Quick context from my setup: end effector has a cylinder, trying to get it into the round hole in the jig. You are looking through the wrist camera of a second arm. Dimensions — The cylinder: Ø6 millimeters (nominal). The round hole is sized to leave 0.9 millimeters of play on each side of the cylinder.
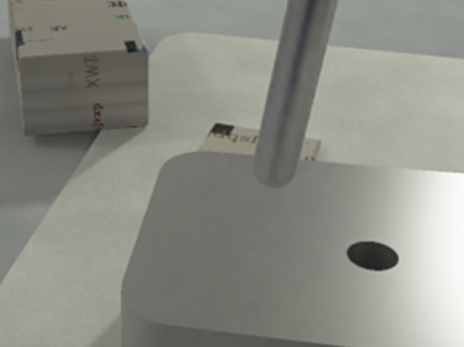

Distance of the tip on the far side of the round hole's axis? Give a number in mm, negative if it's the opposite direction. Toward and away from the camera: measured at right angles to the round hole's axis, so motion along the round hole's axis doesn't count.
-10

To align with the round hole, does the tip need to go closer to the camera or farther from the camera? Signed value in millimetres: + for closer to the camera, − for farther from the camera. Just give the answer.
-10

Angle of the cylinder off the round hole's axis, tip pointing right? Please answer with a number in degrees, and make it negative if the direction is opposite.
-7

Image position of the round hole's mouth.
[372, 255]

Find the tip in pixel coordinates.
[270, 184]

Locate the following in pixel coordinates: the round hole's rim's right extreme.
[399, 259]

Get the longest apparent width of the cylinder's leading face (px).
20

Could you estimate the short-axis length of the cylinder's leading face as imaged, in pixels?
10

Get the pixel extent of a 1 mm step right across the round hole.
6.8

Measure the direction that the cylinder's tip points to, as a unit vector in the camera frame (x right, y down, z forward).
[-0.12, 0.86, 0.49]

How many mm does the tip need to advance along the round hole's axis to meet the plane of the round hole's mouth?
16 mm

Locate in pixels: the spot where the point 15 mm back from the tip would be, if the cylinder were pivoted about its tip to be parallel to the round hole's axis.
[277, 85]

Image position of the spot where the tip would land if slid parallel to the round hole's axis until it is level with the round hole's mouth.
[262, 281]
